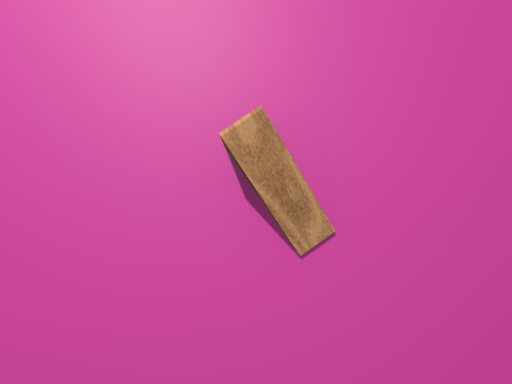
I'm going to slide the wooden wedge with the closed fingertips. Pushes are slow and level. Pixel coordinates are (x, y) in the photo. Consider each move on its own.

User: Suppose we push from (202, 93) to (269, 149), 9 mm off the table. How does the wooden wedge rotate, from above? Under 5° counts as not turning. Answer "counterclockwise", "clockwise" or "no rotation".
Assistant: clockwise

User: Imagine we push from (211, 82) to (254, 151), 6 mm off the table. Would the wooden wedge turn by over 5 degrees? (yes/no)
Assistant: no

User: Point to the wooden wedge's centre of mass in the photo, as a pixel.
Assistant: (269, 171)
